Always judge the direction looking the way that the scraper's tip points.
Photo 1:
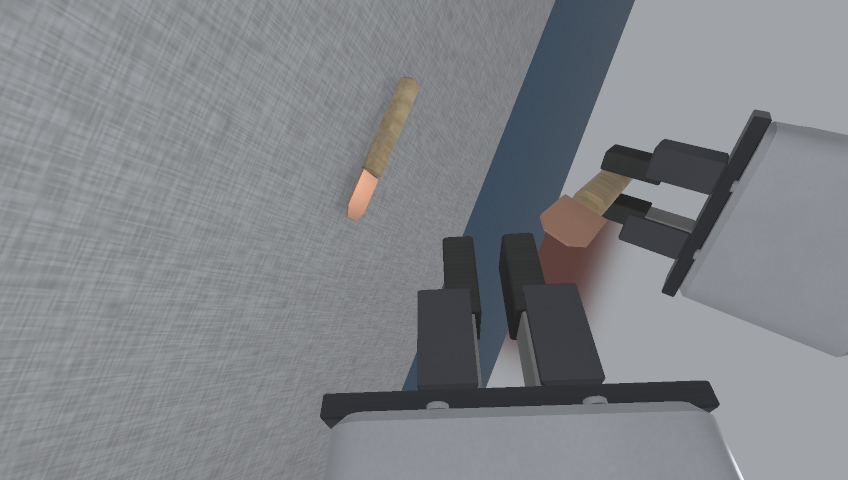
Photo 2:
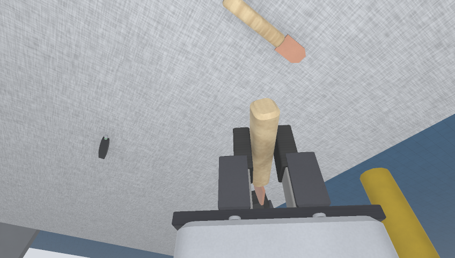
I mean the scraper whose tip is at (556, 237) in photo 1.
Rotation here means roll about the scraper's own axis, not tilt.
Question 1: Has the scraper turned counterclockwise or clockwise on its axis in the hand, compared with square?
counterclockwise

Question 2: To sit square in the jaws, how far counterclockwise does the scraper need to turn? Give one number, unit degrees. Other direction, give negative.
-14

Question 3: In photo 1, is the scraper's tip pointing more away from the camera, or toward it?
toward
